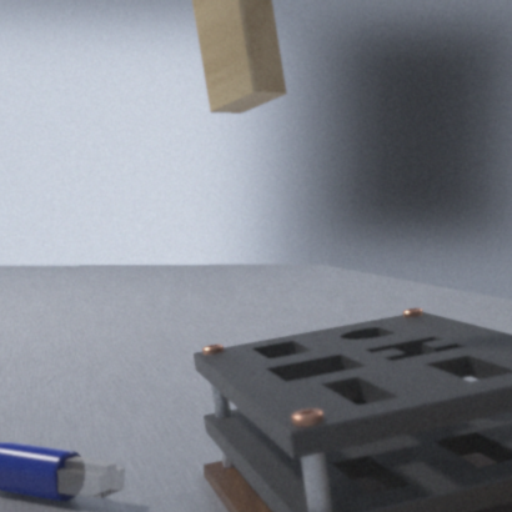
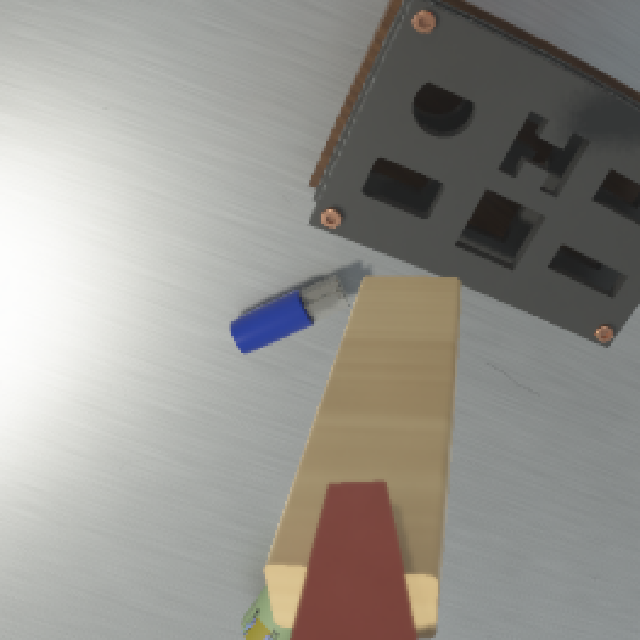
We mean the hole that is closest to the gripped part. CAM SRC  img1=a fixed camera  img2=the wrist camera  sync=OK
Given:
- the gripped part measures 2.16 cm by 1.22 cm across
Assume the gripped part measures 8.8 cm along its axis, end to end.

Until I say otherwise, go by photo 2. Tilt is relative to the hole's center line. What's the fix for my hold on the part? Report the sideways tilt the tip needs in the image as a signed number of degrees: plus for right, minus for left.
-7°
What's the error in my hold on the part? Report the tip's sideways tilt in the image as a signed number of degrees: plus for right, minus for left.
7°
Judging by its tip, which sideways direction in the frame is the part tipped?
Right
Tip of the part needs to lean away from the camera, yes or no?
No
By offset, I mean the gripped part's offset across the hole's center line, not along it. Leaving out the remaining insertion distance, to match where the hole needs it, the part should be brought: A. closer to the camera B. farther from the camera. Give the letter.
B
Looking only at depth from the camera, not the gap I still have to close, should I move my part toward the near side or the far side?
Toward the far side.
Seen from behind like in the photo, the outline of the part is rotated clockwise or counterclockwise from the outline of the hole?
counterclockwise
